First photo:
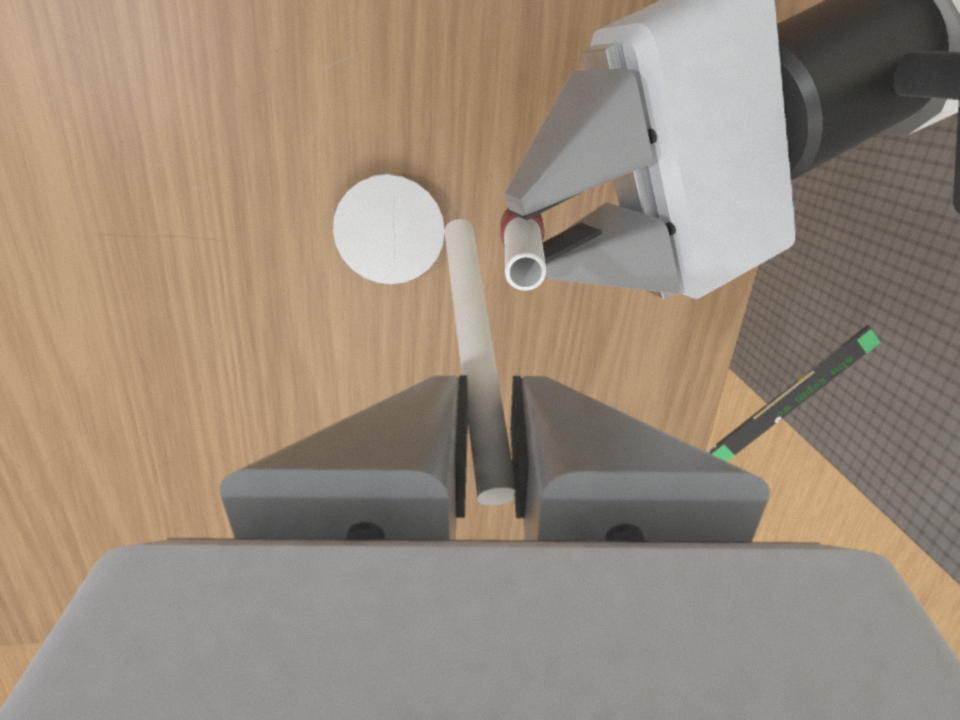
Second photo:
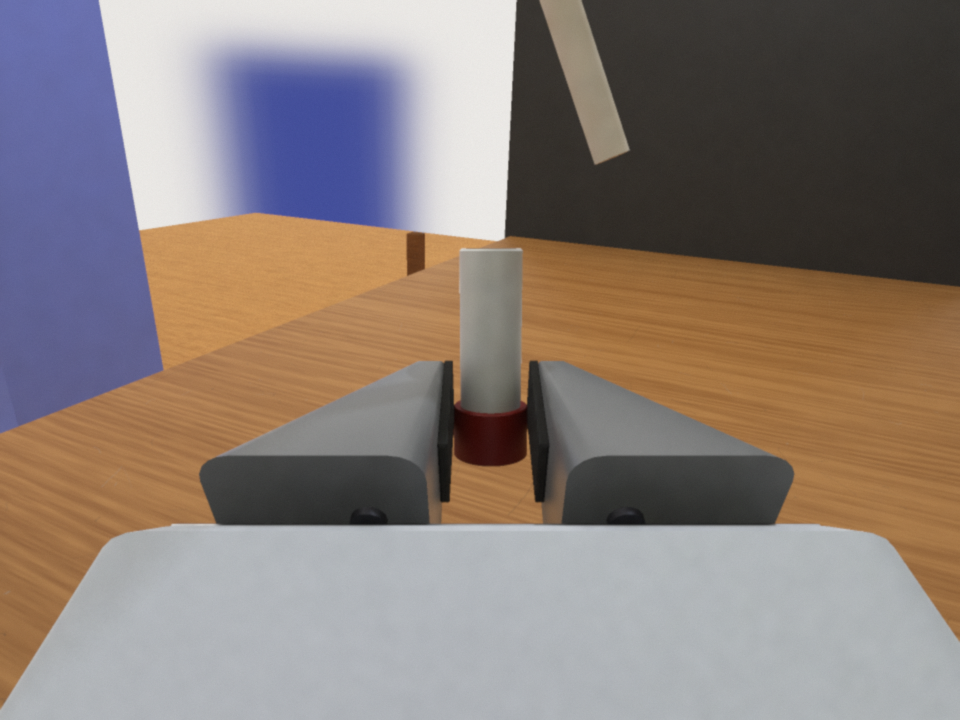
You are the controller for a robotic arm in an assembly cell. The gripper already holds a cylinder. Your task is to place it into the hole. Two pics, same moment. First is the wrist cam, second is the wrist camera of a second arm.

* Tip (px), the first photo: (458, 230)
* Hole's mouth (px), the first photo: (525, 272)
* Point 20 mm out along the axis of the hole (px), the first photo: (528, 301)
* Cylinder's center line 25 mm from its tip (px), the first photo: (468, 298)
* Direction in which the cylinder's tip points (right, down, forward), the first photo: [-0.12, -0.79, 0.60]
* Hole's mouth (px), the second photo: (491, 248)
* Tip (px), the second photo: (612, 157)
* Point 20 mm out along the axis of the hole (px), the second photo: (491, 145)
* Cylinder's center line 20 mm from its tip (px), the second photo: (581, 64)
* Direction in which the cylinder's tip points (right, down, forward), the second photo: [0.37, 0.91, 0.20]
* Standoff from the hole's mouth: 19.3 mm
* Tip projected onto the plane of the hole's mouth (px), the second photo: (608, 248)
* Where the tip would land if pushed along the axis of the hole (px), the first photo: (462, 207)

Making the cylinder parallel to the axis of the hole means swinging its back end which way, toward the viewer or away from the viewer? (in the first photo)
Toward

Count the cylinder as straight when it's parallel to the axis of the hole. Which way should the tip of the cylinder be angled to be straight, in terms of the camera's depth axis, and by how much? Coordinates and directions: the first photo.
Away from the camera, 19.8°

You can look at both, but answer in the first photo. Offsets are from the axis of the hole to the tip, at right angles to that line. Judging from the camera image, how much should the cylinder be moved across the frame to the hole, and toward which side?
19.6 mm toward the right

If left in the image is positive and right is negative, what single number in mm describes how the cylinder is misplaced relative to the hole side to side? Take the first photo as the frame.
+19.6 mm

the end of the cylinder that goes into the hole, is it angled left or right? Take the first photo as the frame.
left

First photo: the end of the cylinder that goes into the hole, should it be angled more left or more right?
right

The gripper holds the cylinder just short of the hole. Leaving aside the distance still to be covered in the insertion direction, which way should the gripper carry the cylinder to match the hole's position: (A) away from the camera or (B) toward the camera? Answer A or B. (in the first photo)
A

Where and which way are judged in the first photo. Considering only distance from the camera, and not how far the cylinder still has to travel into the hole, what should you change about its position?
Move it farther from the camera

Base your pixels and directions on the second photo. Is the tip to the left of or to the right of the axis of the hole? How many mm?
24.8 mm right

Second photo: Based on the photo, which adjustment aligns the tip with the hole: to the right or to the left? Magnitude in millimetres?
24.8 mm left
